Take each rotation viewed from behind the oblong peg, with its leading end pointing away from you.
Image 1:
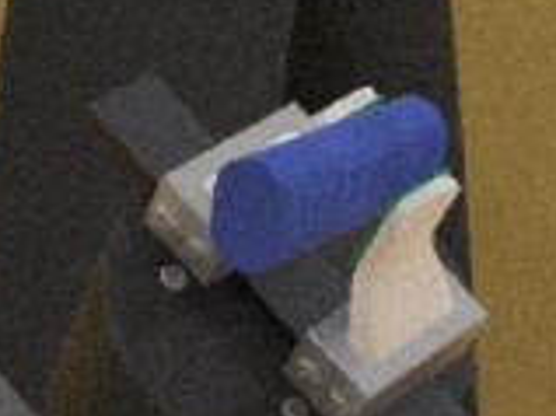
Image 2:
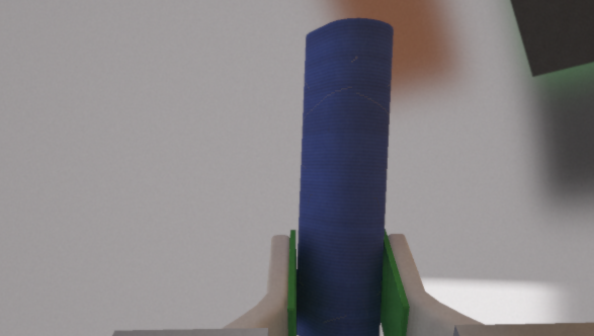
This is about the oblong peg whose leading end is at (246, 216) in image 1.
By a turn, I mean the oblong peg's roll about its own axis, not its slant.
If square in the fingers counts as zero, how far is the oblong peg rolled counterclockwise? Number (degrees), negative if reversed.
-30
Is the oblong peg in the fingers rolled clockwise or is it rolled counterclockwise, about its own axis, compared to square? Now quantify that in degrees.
Clockwise, 30 degrees
